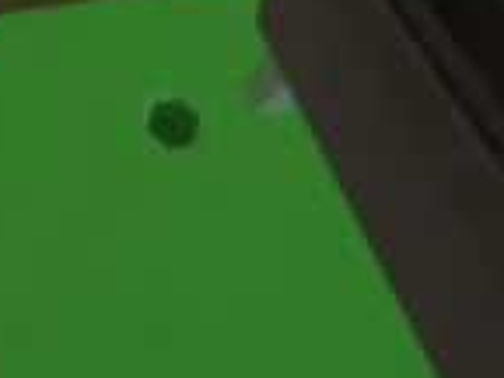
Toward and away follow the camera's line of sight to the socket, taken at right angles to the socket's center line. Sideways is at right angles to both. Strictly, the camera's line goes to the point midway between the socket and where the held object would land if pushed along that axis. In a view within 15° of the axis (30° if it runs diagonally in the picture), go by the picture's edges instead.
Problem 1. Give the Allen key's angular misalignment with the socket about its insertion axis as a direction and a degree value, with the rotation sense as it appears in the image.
clockwise 9 deg
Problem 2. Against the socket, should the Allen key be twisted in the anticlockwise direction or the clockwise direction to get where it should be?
anticlockwise
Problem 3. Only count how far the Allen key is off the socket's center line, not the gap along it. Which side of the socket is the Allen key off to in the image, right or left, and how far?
Right, 7 mm
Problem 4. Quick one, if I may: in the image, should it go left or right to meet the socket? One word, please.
left
